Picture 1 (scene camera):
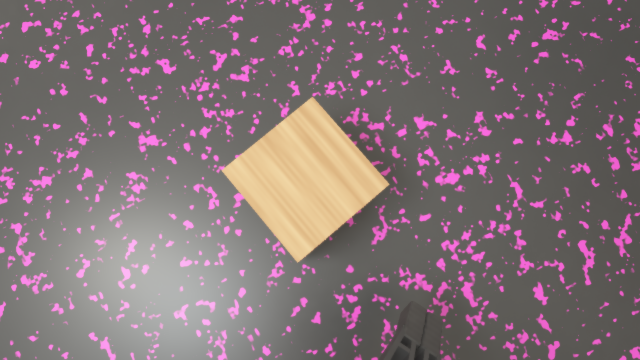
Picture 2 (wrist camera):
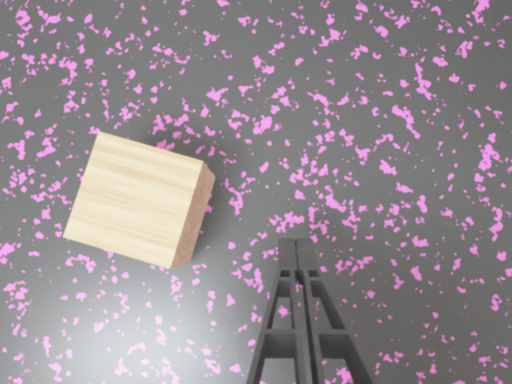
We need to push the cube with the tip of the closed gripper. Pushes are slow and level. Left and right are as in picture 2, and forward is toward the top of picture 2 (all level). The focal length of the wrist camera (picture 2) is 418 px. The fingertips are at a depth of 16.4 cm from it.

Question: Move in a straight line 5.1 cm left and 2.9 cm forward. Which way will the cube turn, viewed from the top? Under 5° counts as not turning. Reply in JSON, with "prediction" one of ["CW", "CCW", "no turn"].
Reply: {"prediction": "CCW"}

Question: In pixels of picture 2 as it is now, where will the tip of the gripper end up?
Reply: [165, 174]

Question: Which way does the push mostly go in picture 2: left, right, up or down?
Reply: left

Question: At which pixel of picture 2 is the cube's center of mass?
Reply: [148, 203]

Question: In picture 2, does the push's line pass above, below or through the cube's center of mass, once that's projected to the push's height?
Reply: Above it
